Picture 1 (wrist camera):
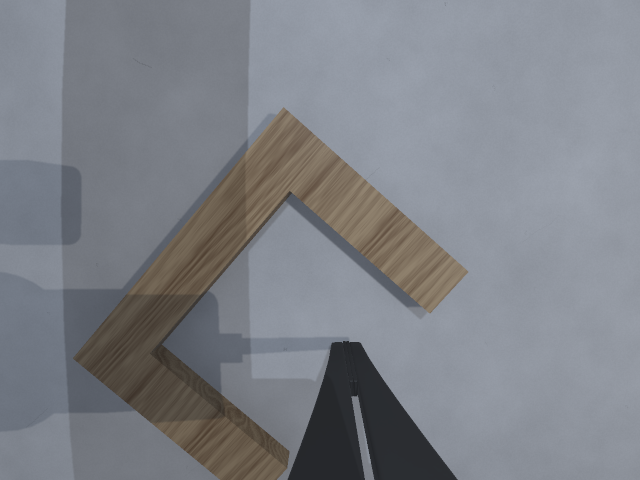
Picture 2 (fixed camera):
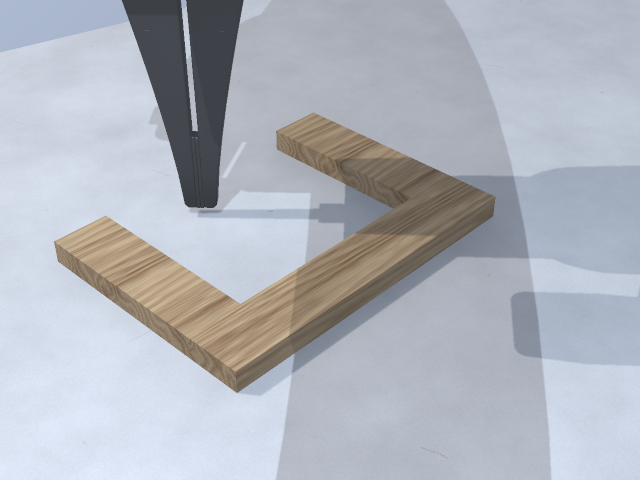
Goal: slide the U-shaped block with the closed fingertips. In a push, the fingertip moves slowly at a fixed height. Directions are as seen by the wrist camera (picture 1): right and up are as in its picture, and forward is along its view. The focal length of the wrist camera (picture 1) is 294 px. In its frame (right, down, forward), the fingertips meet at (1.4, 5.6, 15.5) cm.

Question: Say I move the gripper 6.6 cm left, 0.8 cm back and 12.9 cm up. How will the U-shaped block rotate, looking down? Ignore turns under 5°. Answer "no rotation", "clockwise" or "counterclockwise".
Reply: counterclockwise
